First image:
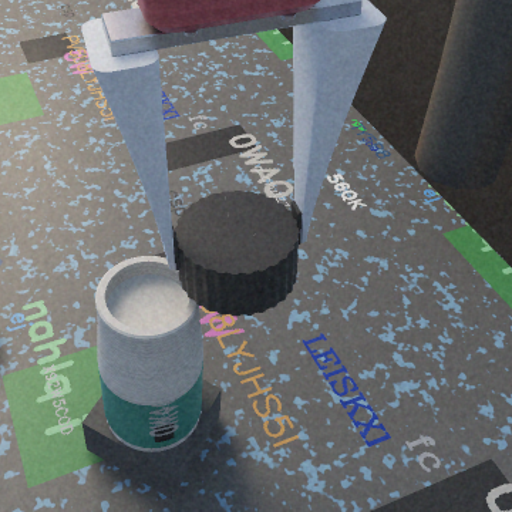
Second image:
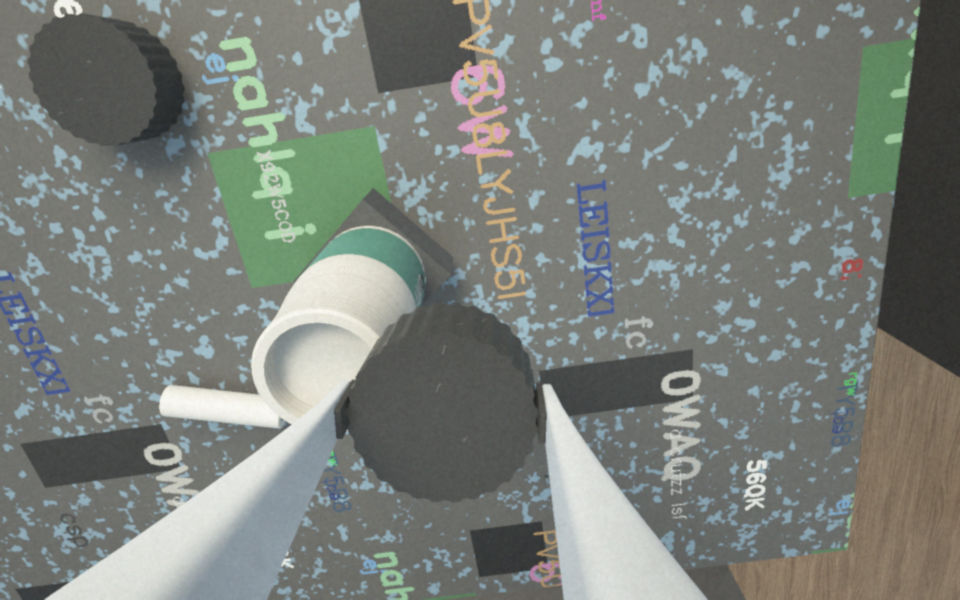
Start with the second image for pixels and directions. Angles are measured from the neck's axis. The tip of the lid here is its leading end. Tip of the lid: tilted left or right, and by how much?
Right by 4°

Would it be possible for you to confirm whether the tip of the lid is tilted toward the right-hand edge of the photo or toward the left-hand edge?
It is tilted toward the right-hand edge.

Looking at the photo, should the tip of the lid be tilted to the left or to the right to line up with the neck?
To the left.

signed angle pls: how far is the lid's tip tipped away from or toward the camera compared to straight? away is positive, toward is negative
+4°

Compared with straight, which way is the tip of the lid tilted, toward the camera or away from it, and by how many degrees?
Away from the camera, 4°

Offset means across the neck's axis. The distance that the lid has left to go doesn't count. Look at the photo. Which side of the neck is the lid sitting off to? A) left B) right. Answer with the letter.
B

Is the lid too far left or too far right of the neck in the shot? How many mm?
Right, 40.2 mm

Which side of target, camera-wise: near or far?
Near.

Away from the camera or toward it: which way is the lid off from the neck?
toward
